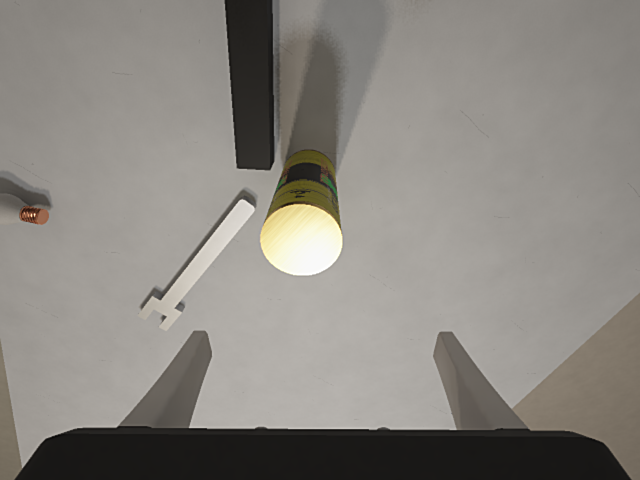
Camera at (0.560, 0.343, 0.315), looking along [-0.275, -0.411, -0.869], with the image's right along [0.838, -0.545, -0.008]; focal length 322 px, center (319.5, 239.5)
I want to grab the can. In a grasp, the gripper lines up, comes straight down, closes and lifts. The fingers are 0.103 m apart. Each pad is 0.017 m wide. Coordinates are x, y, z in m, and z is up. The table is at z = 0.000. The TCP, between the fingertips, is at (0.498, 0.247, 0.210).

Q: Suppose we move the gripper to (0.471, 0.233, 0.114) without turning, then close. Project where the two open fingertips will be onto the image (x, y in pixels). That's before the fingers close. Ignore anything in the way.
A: (234, 270) and (370, 270)

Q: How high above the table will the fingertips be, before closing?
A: 0.114 m

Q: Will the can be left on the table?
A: Yes.
